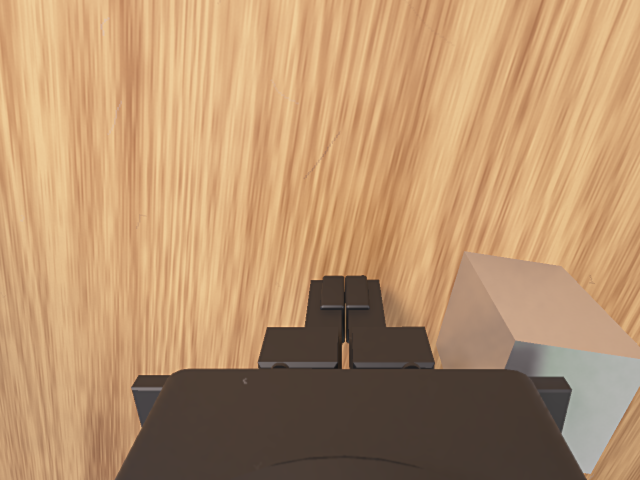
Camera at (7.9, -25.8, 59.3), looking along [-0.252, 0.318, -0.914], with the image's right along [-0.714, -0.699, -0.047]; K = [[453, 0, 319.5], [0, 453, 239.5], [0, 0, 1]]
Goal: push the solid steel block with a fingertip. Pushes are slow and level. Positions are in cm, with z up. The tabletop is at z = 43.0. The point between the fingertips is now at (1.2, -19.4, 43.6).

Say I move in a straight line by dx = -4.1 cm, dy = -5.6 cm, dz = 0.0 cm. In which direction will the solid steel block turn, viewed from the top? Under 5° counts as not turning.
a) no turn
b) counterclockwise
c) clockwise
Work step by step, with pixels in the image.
The push goes from (345, 292) to (523, 271).
In the image, it goes mostly right.
The center of mass is at (520, 350). Projected to the push's height, it's at (499, 314).
The push's line passes above the center of mass.
Pushing right, above the center of mass, turns it clockwise.
Answer: c

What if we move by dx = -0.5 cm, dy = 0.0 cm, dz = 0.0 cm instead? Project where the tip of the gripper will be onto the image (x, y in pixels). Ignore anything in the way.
(353, 300)
